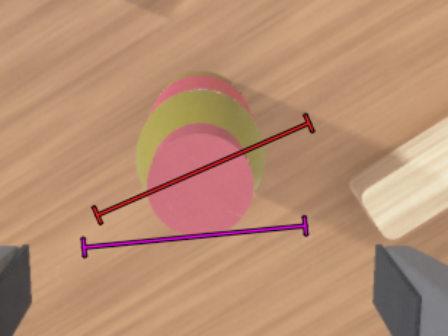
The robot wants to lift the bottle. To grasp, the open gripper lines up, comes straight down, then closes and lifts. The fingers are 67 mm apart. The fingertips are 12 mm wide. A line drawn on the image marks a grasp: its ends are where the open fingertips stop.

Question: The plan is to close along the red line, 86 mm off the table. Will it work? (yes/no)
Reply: yes
